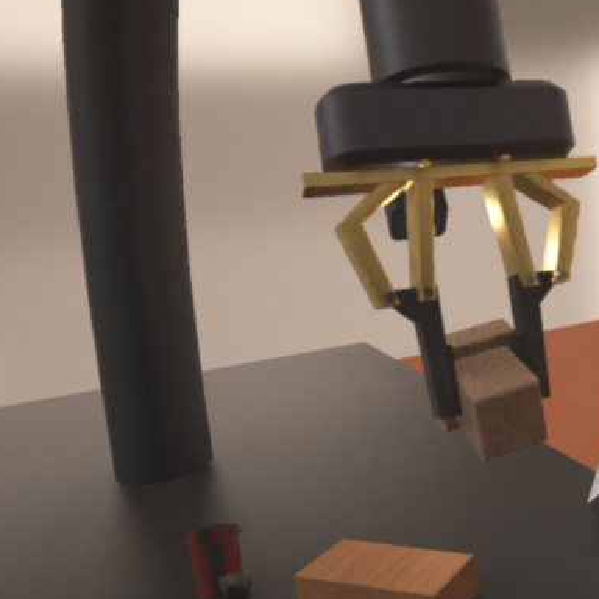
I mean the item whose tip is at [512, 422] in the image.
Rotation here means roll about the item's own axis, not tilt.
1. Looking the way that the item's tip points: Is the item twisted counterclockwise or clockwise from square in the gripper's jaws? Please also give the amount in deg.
Clockwise, 8°
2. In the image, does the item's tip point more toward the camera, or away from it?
Toward
